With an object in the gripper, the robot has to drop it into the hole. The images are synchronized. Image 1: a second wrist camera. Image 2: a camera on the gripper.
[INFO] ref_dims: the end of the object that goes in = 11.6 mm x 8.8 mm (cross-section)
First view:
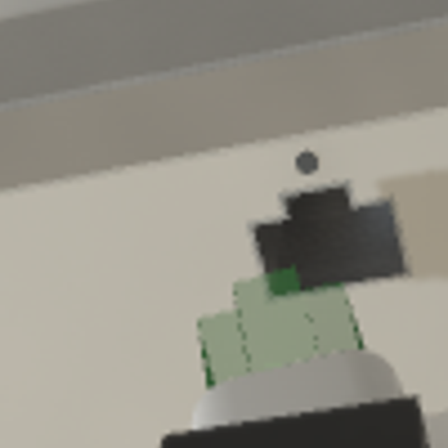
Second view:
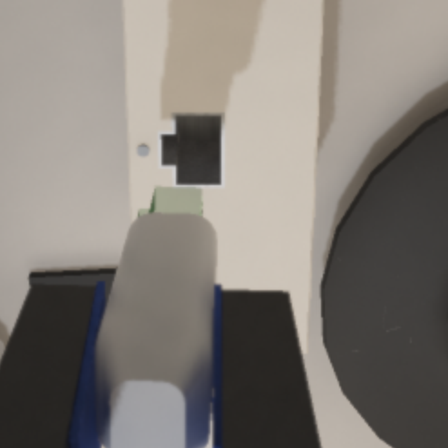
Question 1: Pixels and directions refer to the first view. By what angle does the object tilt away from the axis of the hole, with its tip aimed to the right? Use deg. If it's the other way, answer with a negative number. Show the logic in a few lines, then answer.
Tip at [279, 335]
10 mm back along its center line: [294, 396]
If it were straight, that would be at [267, 404]
The difference has a component of 24.8 px to the right
At about 13.75 px/mm, that's 24.8 / 13.75 = 1.8 mm
Its back end leans asin(1.8 / 10) = 10° that way, so its tip points to the left
=> -10

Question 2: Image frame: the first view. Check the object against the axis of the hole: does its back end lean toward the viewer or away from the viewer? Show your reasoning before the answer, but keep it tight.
Tip at [279, 335]
10 mm back along its center line: [294, 396]
If it were straight, that would be at [267, 404]
The difference has a component of 10.2 px toward the viewer
At about 11.71 px/mm, that's 10.2 / 11.71 = 0.9 mm
Its back end leans asin(0.9 / 10) = 5° that way, so its tip points away from the viewer
=> Toward

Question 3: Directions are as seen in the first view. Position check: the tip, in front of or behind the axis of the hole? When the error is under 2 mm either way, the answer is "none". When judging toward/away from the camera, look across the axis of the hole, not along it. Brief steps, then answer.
The first view: tip at [279, 335], hole at [329, 249]
The second view: tip at [178, 225], hole at [198, 150]
Let g be the gap along the axis, d the offset away from the first view's camera, and s the offset to the right in the first view
s ≈ -3.1 mm
In the first view it looks 7.1 mm out along the axis: 0.47 g + 0.88 d + 0.02 s = 7.1
In the second view it looks -2.3 mm across the axis (right is positive): 0.95 d + 0.31 s = -2.3
Solving: g = 17.9 mm, d = -1.4 mm
=> none

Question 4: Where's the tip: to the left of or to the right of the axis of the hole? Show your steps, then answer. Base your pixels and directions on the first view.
Tip at [279, 335], hole at [329, 249]
Gap along the axis ≈ 18.1 mm
Pushed straight in, it lands at [296, 229]
Its miss has a component of 35.9 px to the left
Scale that way ≈ 11.6 px/mm
Offset = 35.9 / 11.6 = 3.1 mm
=> Left

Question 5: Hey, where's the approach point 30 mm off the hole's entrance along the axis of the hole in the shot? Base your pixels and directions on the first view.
[305, 442]

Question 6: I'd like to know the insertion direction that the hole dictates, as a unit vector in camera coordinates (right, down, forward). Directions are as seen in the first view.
[0.09, -0.41, 0.91]

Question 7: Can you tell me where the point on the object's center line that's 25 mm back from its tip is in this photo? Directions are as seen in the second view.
[167, 299]

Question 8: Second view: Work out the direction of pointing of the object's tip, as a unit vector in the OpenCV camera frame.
[0.11, -0.22, 0.97]

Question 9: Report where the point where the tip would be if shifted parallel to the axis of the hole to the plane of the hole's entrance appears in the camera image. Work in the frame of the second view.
[182, 164]

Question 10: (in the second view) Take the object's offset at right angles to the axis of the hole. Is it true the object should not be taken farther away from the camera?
Yes
